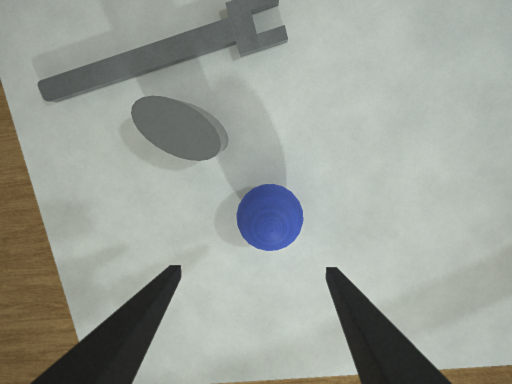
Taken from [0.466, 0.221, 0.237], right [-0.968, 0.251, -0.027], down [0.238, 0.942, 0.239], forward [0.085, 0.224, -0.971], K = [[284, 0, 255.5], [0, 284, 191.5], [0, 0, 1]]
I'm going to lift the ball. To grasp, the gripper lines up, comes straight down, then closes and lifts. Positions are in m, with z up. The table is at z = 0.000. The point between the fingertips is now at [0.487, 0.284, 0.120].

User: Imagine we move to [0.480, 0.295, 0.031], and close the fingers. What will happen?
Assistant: It's held firmly, and lifts cleanly.

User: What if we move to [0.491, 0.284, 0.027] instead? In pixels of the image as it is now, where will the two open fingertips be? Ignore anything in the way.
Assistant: [211, 210] and [296, 211]

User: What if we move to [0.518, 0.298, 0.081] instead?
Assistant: [159, 268] and [266, 270]

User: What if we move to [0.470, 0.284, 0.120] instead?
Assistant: [217, 262] and [364, 264]

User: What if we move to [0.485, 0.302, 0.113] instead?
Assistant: [200, 293] and [334, 295]

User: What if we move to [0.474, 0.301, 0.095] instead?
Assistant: [227, 269] and [346, 271]

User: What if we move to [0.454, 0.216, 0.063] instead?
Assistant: [226, 108] and [338, 108]

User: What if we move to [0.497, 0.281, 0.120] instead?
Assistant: [160, 269] and [304, 271]

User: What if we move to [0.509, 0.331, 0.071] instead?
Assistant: [192, 301] and [291, 303]
